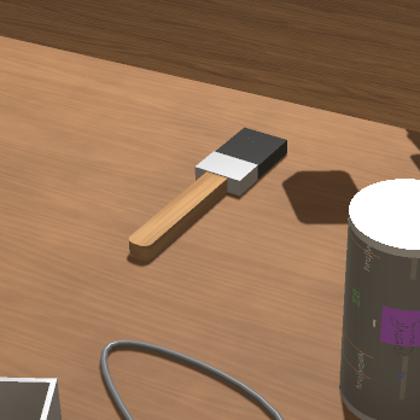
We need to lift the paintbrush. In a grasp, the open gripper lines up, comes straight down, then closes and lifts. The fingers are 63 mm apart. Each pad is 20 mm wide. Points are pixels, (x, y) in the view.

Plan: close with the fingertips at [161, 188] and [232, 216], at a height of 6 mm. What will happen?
It's held firmly, and lifts cleanly.
